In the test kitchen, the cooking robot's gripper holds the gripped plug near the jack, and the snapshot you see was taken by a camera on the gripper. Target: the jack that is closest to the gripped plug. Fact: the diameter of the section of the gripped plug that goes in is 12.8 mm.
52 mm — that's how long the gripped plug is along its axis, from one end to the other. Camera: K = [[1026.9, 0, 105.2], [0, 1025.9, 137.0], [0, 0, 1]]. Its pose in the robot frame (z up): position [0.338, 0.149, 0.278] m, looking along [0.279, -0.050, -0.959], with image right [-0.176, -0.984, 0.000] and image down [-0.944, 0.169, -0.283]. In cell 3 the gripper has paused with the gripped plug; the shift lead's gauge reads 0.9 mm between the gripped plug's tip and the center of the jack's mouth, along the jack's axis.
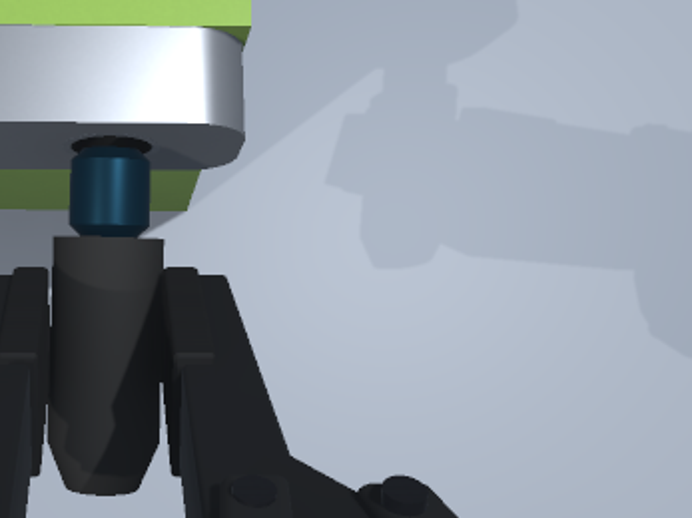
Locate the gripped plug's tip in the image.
[111, 149]

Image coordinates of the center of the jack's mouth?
[111, 147]

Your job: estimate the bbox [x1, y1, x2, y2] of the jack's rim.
[70, 135, 152, 157]

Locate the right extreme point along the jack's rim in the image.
[152, 147]

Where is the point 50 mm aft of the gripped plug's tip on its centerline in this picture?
[102, 471]

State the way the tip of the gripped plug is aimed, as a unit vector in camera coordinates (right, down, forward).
[0.03, -0.99, 0.11]

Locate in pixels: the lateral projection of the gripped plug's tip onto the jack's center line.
[111, 152]

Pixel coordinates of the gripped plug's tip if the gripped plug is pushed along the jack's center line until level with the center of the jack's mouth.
[111, 143]

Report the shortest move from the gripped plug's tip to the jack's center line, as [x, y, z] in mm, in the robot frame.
[0.0, 0.0, -2.0]

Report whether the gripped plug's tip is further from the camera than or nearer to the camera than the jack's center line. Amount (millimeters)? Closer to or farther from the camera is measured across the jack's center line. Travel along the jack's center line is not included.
Nearer, 2.0 mm

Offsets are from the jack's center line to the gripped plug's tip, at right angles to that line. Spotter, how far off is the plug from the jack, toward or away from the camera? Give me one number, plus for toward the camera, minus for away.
+2.0 mm

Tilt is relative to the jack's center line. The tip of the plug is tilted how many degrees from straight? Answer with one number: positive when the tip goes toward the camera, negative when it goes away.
+10°

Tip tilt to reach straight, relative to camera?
10° away from the camera.

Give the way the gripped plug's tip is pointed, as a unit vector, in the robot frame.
[0.96, -0.20, 0.18]

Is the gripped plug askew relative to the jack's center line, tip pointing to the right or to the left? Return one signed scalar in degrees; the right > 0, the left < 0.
1

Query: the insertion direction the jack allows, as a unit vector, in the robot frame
[0.98, -0.19, 0.00]
